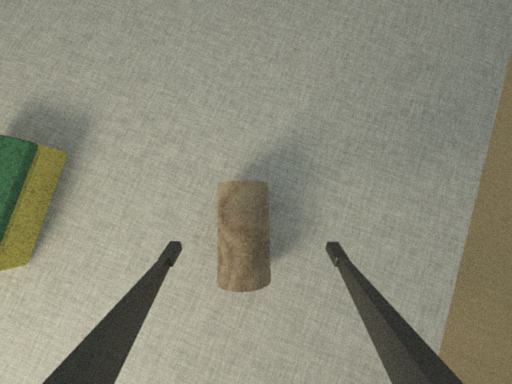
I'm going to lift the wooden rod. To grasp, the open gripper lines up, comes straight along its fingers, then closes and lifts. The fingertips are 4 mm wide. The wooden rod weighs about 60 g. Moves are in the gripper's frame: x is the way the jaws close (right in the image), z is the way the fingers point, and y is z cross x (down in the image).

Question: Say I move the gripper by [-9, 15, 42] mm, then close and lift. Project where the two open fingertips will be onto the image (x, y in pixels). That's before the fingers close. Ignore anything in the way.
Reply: [192, 226] and [294, 226]

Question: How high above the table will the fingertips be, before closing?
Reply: 7 mm

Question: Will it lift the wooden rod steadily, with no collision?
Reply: Yes.

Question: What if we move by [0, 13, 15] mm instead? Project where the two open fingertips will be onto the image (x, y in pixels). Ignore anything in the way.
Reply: [192, 245] and [315, 245]

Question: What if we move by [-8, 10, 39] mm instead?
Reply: [192, 223] and [297, 223]

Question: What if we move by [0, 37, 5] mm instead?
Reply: [192, 281] and [315, 281]

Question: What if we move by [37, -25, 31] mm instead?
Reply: [243, 189] and [366, 189]

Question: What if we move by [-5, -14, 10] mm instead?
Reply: [176, 218] and [315, 218]

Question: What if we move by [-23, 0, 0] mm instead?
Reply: [145, 245] and [289, 245]
